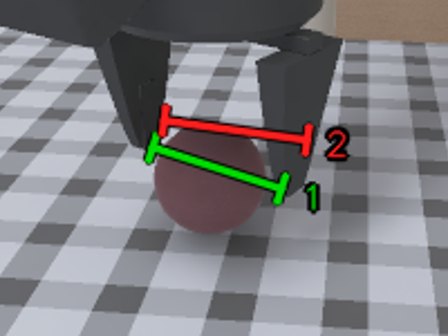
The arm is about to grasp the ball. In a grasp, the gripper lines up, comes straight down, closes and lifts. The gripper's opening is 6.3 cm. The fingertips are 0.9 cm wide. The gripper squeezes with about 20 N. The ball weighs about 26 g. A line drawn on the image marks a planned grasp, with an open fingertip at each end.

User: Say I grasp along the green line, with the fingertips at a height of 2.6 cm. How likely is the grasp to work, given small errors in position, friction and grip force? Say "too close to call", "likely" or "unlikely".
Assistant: likely
